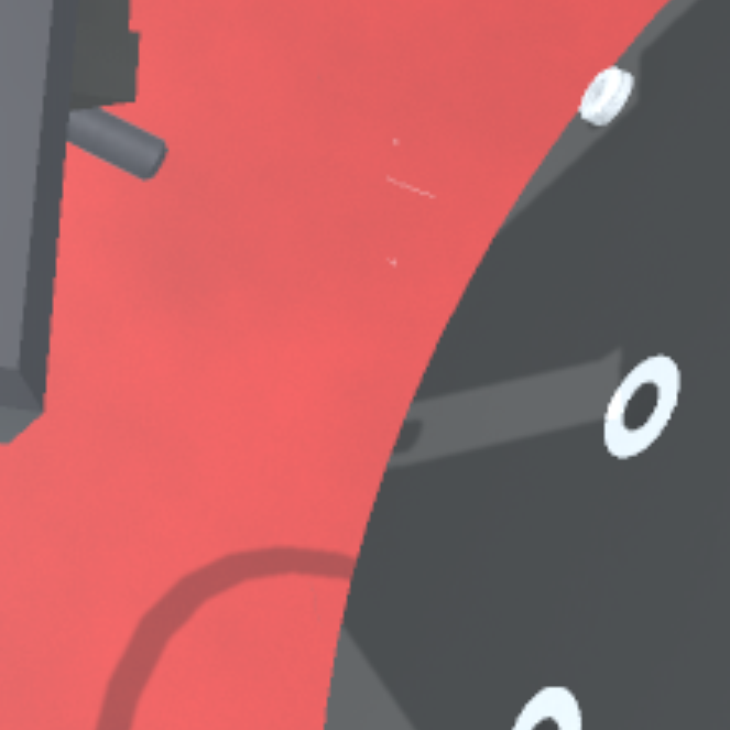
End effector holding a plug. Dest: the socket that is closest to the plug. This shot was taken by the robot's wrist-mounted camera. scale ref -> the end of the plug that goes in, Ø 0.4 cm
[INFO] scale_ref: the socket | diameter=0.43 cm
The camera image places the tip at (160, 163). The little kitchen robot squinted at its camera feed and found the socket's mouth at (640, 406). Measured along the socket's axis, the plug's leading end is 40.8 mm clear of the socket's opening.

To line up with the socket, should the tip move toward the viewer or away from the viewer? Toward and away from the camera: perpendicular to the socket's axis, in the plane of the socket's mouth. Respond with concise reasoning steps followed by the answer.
Tip at (160, 163), socket at (640, 406)
Gap along the axis ≈ 40.8 mm
Pushed straight in, it lands at (622, 400)
Its miss has a component of 18.9 px away from the viewer
Scale that way ≈ 6.42 px/mm
Offset = 18.9 / 6.42 = 2.9 mm
Answer: toward

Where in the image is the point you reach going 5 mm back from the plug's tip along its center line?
(108, 137)

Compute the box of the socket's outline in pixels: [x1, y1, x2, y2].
[622, 381, 659, 431]

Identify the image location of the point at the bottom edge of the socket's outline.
(627, 430)

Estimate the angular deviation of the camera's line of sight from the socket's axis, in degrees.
65

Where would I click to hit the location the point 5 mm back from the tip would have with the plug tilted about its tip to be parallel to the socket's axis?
(108, 137)

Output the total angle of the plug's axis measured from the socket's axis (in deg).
0

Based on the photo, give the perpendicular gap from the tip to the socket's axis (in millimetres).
3.0
